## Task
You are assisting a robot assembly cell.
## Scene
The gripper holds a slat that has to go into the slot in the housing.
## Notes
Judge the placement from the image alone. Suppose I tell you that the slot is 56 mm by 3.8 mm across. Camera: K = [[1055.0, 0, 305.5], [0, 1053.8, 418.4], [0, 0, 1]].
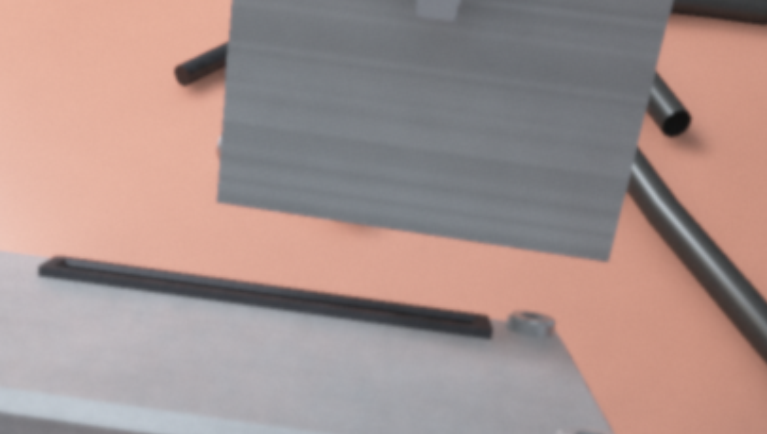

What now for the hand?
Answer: Swing the slat's rear end 6 degrees away from the viewer, pivoting on its leading end. Twist it 4 degrees anticlockwise, as seen from its rear end. Move the slat 0.018 m to the left and 0.009 m toward the viewer. Then guide it straight in.
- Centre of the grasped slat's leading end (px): (409, 230)
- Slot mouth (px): (267, 291)
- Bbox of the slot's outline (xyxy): [59, 260, 474, 323]
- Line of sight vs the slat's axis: 75 degrees
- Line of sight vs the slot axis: 77 degrees
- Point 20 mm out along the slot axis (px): (284, 139)
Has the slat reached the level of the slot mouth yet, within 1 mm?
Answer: No
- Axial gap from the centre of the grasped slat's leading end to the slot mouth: 0.009 m
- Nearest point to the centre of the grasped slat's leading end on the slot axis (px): (274, 223)
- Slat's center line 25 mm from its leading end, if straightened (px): (438, 41)
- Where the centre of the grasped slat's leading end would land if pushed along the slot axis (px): (399, 294)
